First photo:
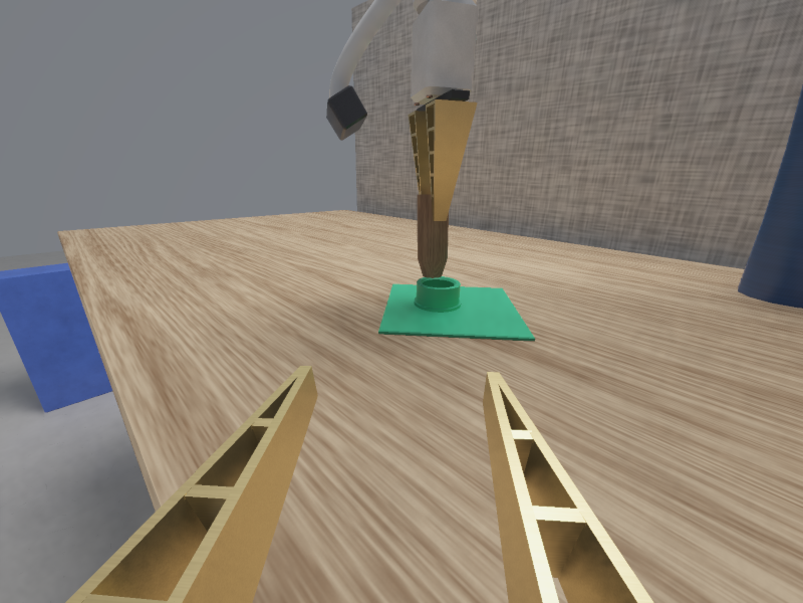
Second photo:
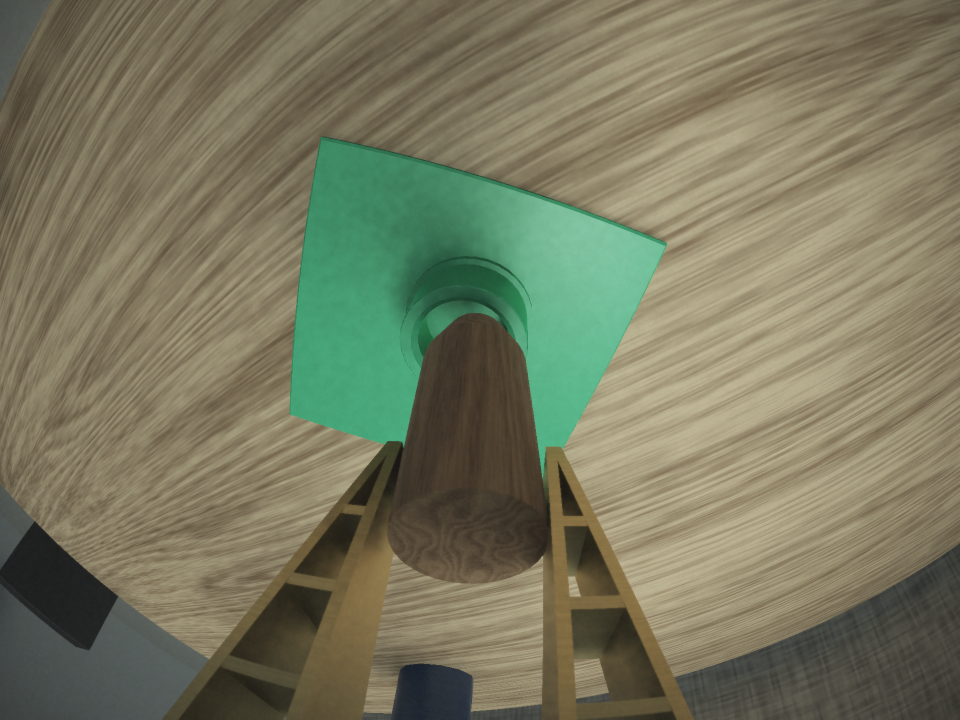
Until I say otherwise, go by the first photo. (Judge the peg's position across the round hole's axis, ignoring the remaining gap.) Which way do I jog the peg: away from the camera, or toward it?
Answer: toward
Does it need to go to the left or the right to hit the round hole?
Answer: right
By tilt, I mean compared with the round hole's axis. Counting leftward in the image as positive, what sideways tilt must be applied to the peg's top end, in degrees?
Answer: -2°
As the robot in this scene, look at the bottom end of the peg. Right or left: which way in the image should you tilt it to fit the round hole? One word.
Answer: left
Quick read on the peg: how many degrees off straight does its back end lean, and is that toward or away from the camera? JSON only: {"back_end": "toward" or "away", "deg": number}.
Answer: {"back_end": "away", "deg": 3}
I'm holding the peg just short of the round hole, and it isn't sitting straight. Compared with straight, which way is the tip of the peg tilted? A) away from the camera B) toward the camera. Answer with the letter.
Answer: B
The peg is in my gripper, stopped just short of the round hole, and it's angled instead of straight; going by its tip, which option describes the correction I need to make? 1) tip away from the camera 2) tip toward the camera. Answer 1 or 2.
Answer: 1
